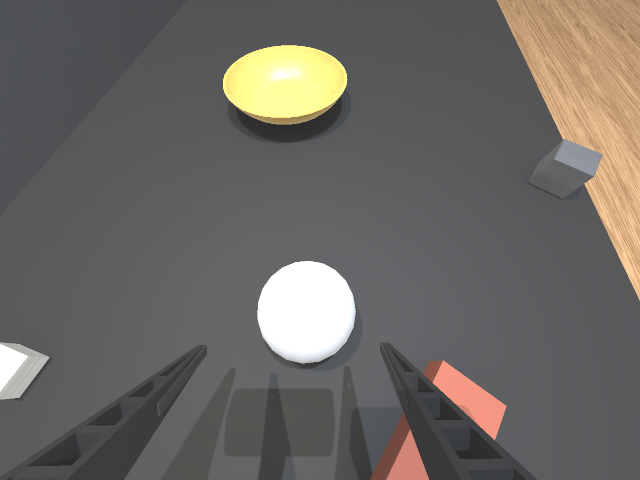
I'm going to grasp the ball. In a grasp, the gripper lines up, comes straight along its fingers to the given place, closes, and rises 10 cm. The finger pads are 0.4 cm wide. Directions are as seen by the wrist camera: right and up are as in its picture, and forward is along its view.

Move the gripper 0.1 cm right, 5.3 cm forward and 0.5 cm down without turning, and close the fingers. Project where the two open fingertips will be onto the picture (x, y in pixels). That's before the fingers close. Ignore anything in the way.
(244, 321) and (361, 319)

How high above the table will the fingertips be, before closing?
3.8 cm

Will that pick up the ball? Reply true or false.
true
